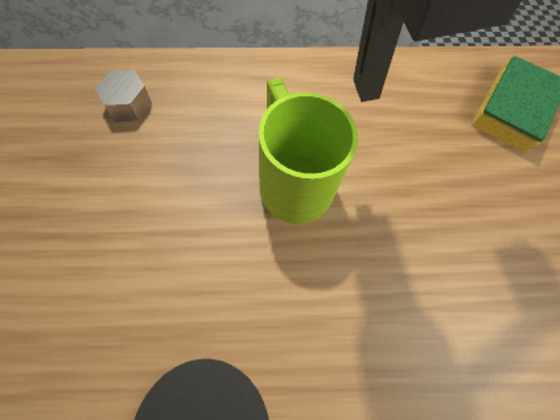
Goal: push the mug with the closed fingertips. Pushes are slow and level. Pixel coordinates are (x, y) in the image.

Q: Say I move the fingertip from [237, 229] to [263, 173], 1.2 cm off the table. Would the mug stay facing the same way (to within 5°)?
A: No
